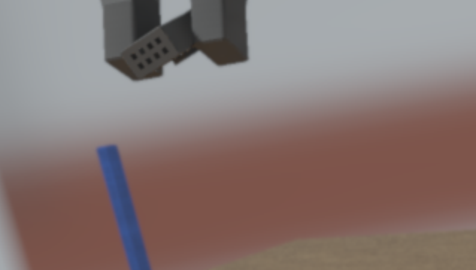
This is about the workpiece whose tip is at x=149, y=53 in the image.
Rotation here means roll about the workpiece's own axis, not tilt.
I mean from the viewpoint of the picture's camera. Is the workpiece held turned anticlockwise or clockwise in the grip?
Anticlockwise
